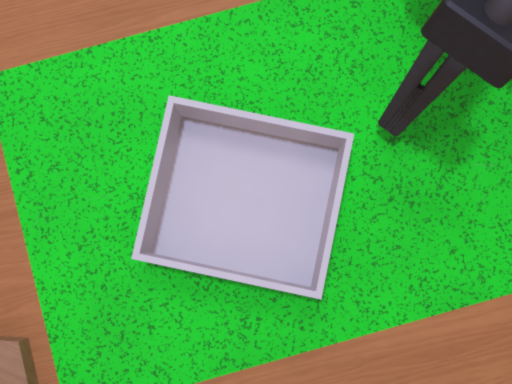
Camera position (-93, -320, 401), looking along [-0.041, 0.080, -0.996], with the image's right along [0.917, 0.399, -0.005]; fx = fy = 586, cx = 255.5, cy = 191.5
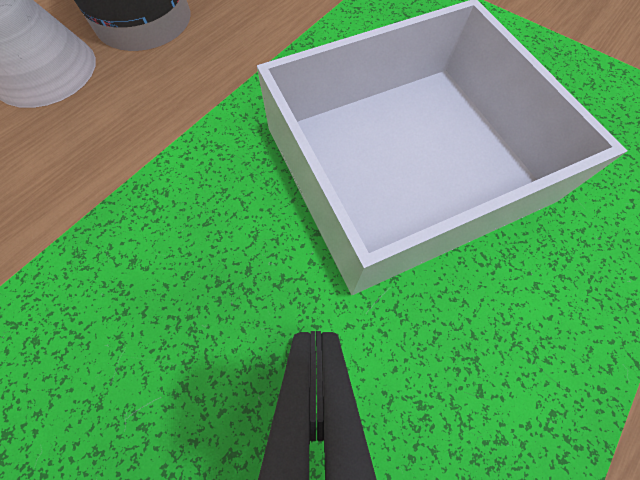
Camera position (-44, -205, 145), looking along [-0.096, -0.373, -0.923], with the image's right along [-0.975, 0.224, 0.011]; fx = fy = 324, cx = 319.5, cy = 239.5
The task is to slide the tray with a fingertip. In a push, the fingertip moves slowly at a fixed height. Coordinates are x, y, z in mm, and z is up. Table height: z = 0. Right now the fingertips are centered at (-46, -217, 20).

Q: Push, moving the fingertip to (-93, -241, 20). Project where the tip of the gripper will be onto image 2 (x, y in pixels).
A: (413, 254)

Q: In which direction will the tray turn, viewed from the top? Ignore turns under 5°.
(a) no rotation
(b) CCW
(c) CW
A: a
